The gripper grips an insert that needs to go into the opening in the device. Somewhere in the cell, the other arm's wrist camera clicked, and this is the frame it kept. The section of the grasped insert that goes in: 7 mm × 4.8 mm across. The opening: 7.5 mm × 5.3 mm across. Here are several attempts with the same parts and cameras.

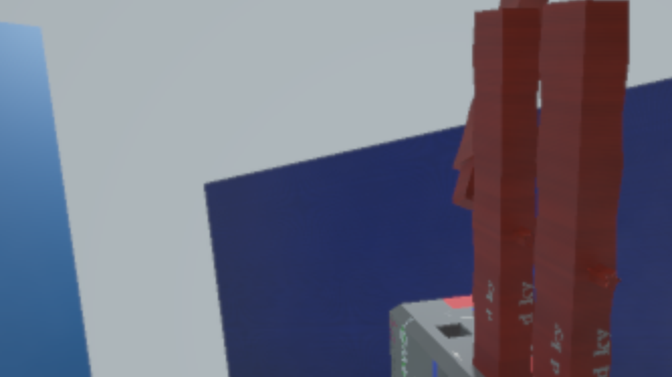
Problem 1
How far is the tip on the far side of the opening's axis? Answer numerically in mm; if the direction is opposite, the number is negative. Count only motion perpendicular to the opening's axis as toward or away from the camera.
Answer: 3
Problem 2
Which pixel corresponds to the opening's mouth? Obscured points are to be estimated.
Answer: [454, 330]

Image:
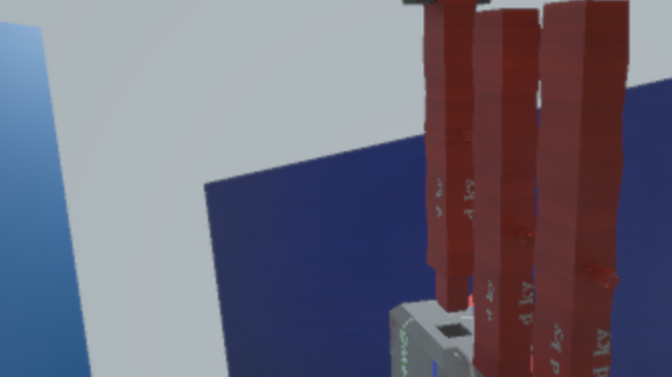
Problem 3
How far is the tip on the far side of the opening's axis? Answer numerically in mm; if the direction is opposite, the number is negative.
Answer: -2
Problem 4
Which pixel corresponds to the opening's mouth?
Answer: [454, 330]

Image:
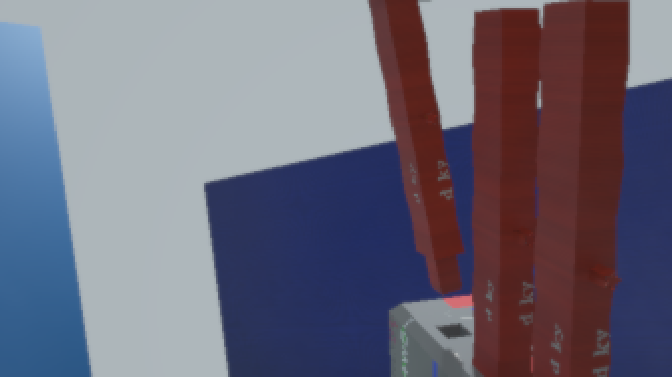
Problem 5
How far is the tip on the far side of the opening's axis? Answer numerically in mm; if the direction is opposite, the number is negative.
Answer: 3
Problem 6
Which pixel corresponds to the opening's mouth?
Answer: [454, 330]
